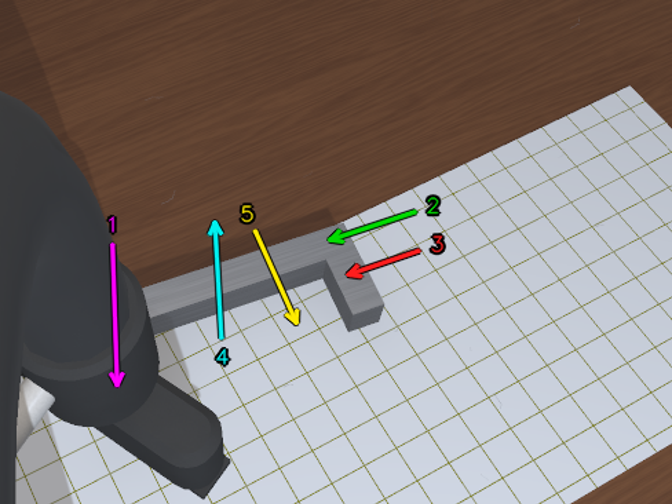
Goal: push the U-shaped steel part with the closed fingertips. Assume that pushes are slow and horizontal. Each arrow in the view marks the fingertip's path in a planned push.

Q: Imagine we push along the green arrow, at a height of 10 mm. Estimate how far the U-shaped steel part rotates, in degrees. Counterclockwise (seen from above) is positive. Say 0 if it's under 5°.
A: 0
